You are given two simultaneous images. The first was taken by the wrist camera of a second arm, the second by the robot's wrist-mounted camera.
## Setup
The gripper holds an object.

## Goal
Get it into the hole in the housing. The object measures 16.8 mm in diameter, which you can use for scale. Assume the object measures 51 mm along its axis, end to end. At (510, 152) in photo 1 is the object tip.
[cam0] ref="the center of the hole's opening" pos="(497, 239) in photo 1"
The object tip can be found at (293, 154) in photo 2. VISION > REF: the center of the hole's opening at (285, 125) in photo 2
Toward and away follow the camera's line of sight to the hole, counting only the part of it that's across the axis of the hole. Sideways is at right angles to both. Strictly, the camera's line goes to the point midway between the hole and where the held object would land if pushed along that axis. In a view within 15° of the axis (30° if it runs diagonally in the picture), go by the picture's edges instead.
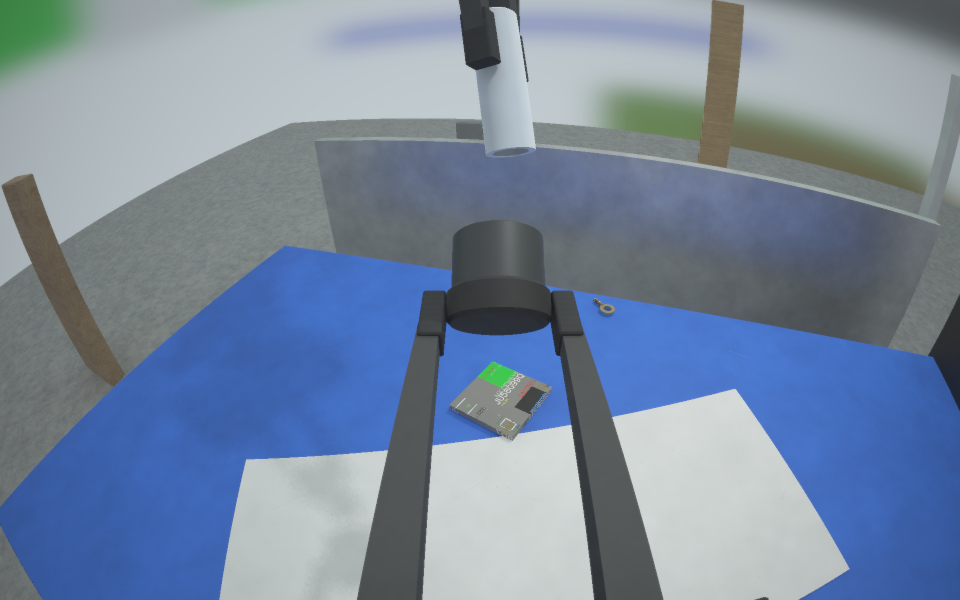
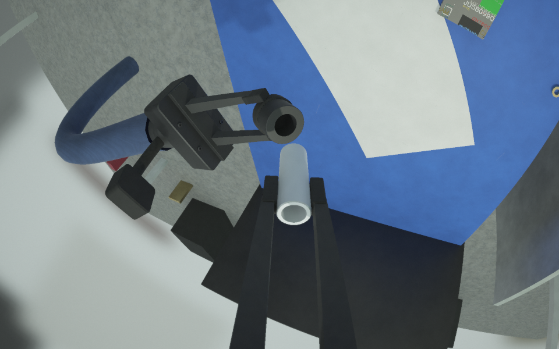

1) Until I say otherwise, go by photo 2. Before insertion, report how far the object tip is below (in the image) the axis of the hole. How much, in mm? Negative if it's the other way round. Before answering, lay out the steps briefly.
Tip at (293, 154), hole at (285, 125)
Gap along the axis ≈ 27.6 mm
Pushed straight in, it lands at (277, 138)
Its miss has a component of 15.3 px down in the image
Scale that way ≈ 1.41 px/mm
Offset = 15.3 / 1.41 = 10.9 mm
=> 10.9
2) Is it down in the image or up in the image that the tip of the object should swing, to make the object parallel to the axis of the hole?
Down
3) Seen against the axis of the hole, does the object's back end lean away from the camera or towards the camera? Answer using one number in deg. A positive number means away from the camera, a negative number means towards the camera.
-13
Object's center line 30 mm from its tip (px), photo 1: (500, 69)
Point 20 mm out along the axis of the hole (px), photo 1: (496, 187)
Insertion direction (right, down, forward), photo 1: [0.00, 0.96, -0.29]
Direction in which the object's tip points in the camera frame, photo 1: [0.11, 0.98, 0.13]
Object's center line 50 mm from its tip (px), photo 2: (293, 212)
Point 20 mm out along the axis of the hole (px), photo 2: (298, 135)
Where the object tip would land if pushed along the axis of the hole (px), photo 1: (513, 226)
